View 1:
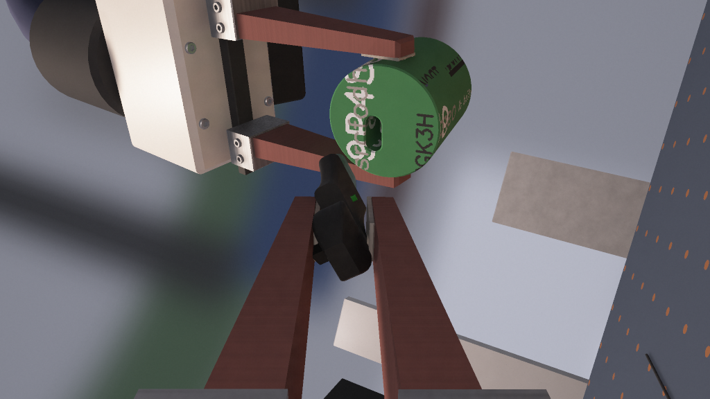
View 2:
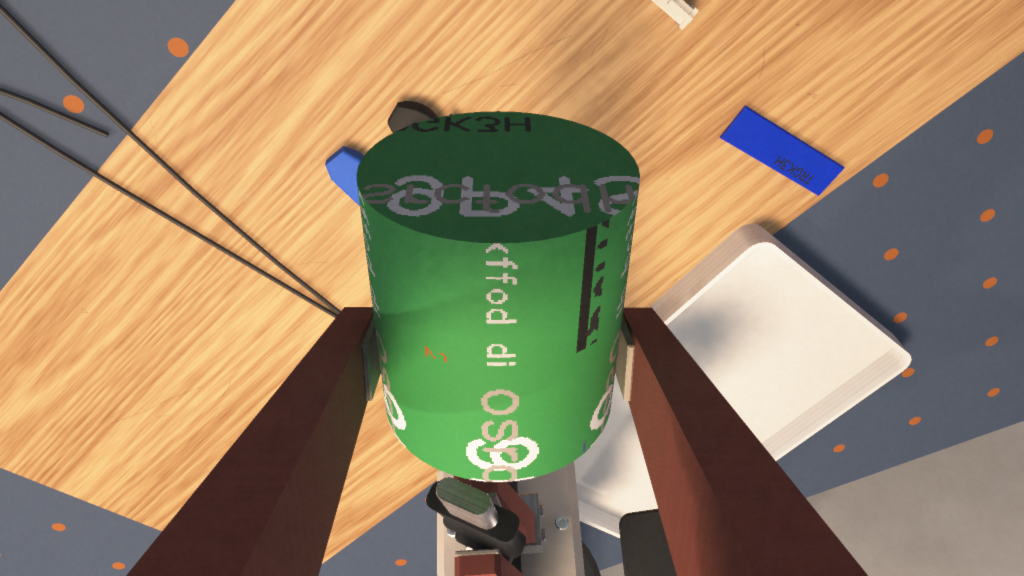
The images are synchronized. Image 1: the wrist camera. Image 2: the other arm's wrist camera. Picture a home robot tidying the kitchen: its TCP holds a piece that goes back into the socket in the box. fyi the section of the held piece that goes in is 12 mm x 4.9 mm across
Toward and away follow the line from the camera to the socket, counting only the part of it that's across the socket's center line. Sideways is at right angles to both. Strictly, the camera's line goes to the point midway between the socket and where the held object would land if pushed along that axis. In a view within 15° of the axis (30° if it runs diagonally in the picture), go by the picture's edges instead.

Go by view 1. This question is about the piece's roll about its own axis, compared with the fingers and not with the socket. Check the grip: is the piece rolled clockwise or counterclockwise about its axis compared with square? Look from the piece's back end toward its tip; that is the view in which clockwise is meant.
Counterclockwise
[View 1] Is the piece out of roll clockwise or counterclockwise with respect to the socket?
Counterclockwise
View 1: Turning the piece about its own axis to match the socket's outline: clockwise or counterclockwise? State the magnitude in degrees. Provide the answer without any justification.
Clockwise, 26°
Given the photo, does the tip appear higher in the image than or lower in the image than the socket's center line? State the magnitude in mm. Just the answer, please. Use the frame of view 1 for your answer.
Lower, 1.9 mm
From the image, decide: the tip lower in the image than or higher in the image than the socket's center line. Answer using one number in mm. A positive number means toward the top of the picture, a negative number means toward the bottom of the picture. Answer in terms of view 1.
-1.9
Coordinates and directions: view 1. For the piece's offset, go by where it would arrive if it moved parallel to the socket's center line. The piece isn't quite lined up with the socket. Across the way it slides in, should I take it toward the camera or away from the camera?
toward
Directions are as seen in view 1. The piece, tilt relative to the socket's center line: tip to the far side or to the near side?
Far side
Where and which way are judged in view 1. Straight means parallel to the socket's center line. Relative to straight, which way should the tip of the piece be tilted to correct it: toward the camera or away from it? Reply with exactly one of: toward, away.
toward
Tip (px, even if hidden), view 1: [343, 170]
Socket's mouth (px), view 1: [373, 134]
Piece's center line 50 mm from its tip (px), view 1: [342, 246]
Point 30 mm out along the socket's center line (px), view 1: [335, 168]
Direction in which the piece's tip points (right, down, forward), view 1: [-0.01, -0.39, 0.92]
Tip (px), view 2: [463, 495]
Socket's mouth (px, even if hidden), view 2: [474, 406]
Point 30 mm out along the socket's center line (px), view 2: [477, 511]
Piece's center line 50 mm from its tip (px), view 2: [489, 539]
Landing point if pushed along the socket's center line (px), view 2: [459, 406]
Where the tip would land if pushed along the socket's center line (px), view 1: [373, 141]
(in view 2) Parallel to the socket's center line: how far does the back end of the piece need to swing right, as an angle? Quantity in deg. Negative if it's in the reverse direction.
-7
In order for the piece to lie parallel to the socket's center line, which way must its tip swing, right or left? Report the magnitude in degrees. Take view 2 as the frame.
Right, 7°
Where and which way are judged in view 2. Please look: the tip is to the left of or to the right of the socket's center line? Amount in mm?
Left, 2.7 mm
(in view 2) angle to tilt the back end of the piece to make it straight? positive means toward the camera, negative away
+25°
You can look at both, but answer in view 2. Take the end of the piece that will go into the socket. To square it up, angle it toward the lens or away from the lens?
Away from the lens
